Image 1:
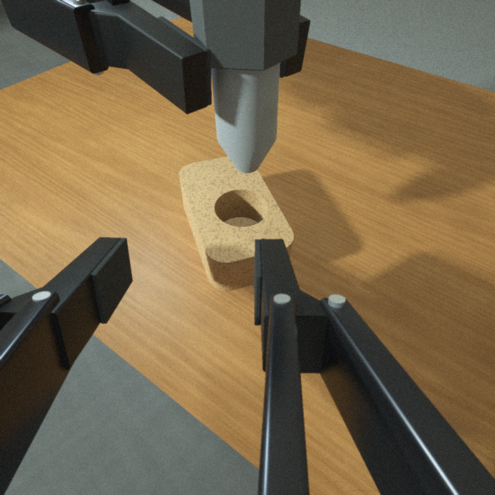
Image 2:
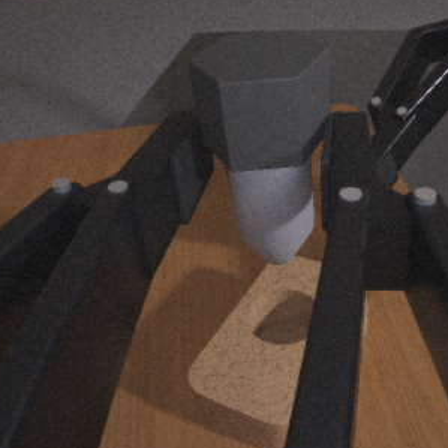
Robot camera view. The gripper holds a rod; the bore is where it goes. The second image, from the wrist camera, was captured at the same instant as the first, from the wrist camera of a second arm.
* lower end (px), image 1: (247,166)
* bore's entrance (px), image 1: (241,207)
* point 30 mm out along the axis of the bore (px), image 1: (242,161)
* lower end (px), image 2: (278,254)
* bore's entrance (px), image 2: (283,315)
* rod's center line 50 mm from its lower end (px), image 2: (265,136)
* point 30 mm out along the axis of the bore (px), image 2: (277,260)
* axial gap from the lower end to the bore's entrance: 29.3 mm
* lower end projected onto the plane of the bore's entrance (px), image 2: (284,308)
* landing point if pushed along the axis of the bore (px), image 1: (245,211)

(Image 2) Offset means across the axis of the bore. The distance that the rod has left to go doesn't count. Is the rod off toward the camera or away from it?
away

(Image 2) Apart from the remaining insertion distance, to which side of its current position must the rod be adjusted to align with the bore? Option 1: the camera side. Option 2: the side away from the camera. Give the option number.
1

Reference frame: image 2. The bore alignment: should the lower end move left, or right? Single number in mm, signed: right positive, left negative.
-0.7

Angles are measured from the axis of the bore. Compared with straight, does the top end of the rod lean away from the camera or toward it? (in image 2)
toward

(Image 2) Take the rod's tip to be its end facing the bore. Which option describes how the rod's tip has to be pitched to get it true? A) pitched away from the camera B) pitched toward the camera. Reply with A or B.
B

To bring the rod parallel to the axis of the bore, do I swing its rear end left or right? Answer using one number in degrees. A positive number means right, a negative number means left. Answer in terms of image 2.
1

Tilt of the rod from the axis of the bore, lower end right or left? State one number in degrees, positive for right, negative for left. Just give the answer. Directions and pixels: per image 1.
3
